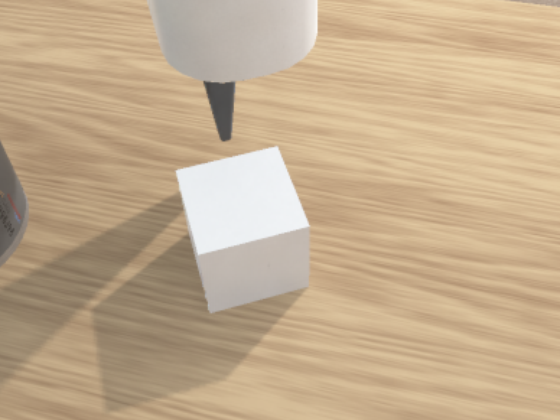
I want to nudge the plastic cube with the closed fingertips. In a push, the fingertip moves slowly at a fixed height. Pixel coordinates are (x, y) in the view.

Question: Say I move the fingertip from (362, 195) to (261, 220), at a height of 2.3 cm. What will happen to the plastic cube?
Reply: It slides along with almost no turn.
